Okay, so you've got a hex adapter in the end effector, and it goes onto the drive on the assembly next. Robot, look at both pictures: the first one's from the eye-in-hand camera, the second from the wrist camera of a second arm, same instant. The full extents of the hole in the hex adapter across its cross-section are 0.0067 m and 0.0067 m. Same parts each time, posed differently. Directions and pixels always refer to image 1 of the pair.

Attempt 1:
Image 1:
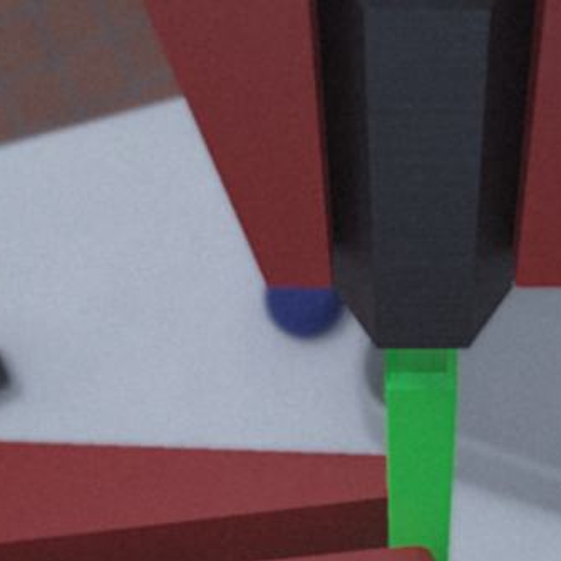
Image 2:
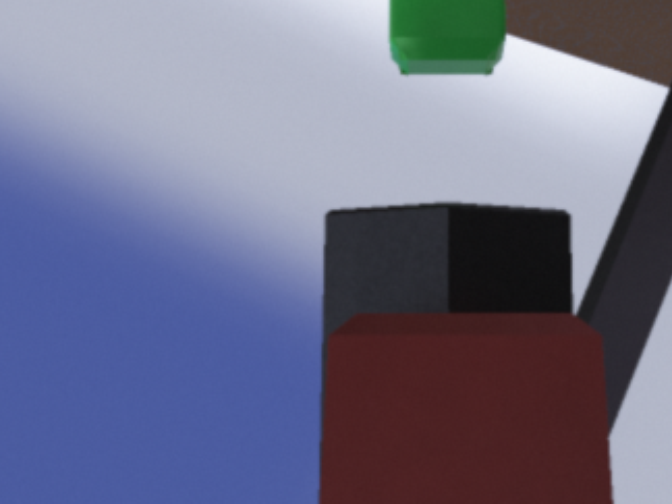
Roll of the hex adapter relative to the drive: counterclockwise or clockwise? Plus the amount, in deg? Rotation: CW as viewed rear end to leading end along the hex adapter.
0°
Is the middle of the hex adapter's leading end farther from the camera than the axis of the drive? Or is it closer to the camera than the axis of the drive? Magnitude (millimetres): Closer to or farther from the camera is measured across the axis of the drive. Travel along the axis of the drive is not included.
0.0 mm
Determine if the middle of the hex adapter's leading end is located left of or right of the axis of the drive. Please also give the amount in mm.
0.0 mm
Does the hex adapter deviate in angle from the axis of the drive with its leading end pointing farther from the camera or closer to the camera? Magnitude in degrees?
0°
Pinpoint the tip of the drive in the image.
[421, 352]

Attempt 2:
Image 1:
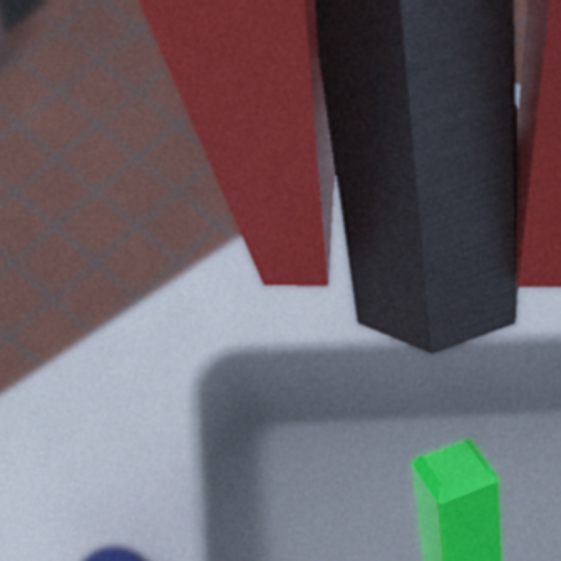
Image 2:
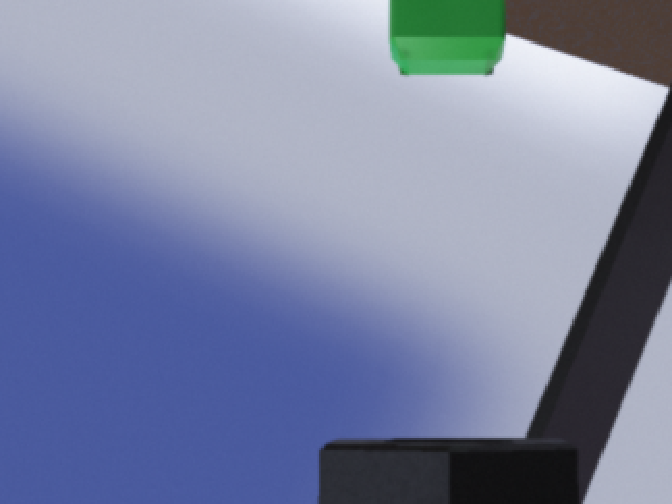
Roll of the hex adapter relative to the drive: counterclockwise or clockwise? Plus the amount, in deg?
0°
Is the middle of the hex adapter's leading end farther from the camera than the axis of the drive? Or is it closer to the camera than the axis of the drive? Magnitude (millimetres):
0.0 mm
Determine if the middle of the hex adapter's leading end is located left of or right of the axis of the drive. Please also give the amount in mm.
0.1 mm left
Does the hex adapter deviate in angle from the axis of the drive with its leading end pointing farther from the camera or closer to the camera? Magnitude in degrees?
0°
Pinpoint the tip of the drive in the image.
[454, 463]
